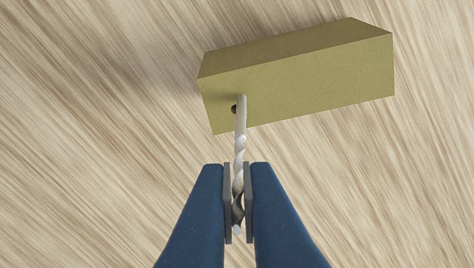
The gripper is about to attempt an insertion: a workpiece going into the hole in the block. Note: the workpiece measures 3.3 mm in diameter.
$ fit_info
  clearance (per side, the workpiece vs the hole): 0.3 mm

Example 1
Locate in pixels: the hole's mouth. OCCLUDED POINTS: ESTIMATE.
(236, 109)

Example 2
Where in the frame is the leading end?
(241, 97)

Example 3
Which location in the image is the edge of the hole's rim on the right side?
(241, 109)

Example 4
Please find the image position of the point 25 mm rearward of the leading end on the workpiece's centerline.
(240, 134)

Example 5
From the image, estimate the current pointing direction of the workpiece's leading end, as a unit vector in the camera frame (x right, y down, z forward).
[0.03, -0.53, 0.85]

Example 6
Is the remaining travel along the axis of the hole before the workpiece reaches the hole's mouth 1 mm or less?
Yes

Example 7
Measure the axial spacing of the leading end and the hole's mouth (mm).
0 mm

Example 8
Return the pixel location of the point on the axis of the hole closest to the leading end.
(236, 109)

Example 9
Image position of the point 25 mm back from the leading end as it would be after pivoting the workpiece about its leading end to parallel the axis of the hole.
(244, 126)

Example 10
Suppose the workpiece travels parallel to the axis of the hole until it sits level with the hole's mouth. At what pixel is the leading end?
(241, 97)

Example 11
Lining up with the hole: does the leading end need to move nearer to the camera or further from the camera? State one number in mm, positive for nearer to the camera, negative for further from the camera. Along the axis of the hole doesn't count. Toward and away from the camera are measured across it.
-5

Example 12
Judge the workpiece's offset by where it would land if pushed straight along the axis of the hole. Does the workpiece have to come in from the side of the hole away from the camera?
No

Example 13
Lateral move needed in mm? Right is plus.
-2 mm

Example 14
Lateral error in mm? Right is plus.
2 mm

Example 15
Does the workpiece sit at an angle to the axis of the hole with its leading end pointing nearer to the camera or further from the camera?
Nearer

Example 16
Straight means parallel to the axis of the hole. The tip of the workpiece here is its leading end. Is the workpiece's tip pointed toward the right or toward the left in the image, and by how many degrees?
Toward the right, 3°

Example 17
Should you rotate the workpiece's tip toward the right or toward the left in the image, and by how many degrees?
Toward the left, 3°
